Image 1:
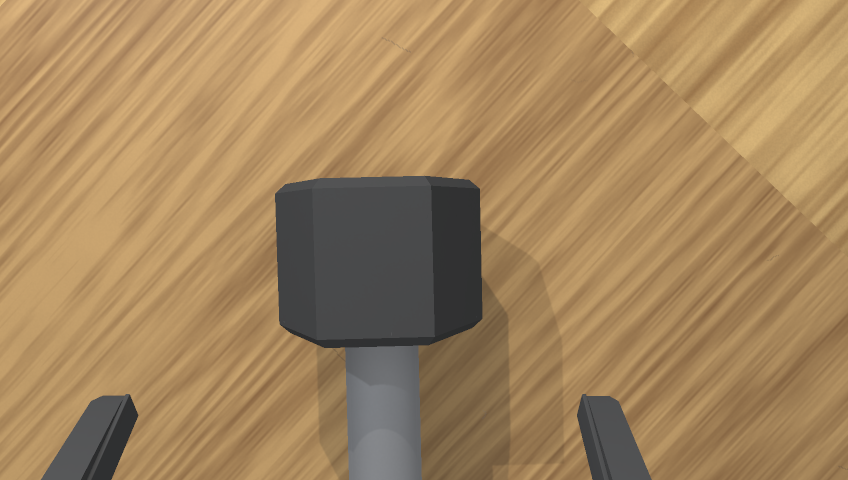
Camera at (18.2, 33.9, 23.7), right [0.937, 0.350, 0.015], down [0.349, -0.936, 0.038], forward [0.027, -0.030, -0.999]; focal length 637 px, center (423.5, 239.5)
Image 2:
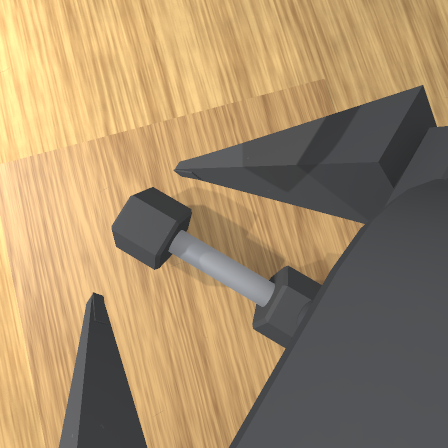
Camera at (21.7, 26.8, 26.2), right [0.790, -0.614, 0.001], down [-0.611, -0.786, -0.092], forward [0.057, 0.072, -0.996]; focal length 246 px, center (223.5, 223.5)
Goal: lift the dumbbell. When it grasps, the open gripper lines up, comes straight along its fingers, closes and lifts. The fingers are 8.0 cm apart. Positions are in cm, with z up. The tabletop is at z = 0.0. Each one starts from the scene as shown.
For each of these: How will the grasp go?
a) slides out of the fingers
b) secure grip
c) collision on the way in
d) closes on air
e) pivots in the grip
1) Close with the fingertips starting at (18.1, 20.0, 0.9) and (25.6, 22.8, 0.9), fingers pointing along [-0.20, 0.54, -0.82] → e
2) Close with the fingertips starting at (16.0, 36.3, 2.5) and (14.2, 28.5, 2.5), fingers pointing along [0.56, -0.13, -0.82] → a
